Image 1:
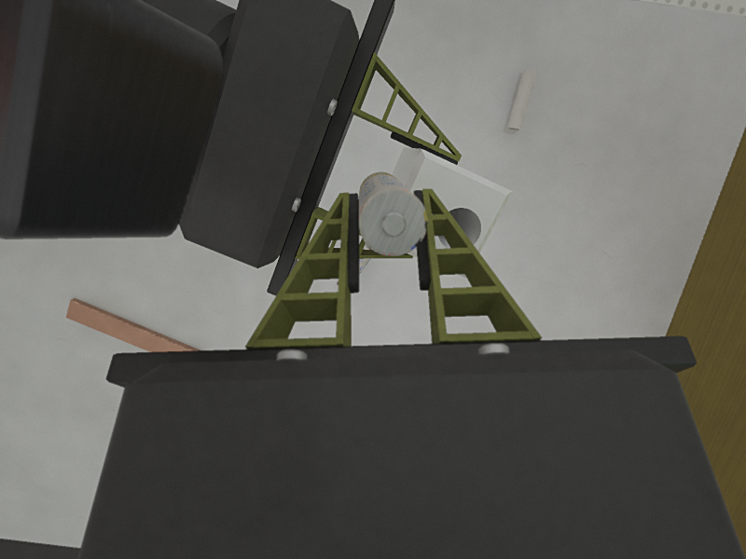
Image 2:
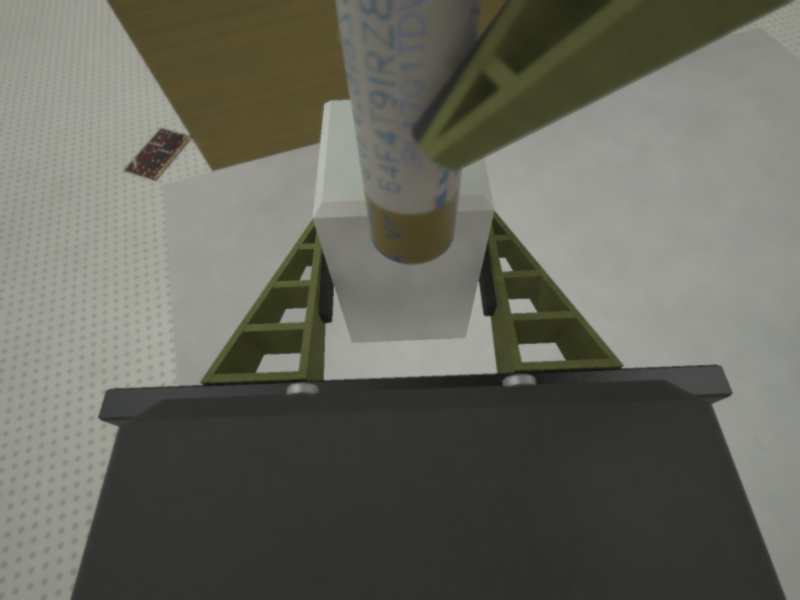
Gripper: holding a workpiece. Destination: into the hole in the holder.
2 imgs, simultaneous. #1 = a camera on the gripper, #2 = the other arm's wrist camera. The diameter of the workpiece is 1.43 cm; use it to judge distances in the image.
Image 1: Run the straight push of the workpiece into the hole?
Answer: Not yet. Shift the workpiece 2.7 cm right and 1.2 cm down in the image. Then slide it straight in.
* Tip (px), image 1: [380, 194]
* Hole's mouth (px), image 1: [459, 229]
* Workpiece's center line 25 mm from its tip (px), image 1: [385, 205]
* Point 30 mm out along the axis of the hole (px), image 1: [486, 252]
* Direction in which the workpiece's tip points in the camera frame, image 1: [-0.03, -0.33, 0.94]
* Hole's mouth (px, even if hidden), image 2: [408, 123]
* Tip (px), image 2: [412, 231]
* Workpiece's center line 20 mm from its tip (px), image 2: [410, 131]
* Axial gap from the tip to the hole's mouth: 0.1 cm
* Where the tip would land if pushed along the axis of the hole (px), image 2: [412, 234]
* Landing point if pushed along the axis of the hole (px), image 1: [380, 194]
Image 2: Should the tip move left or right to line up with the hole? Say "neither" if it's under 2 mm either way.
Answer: neither
